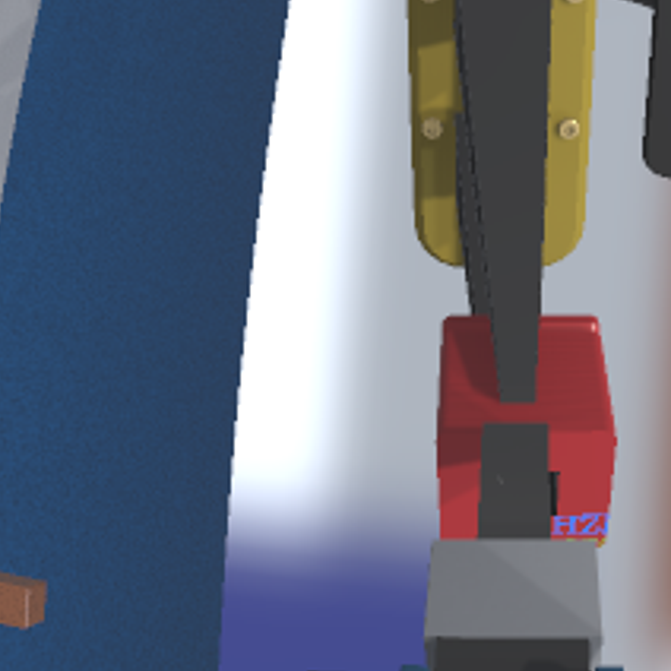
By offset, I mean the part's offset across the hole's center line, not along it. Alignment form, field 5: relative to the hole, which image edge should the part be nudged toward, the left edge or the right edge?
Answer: Right edge

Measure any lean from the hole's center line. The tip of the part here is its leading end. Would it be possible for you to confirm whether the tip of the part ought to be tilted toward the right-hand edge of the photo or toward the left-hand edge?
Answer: It ought to be tilted toward the left-hand edge.

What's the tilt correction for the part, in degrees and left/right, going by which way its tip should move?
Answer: 2.0° left

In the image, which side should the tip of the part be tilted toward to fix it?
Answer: Left

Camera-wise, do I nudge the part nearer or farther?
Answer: farther
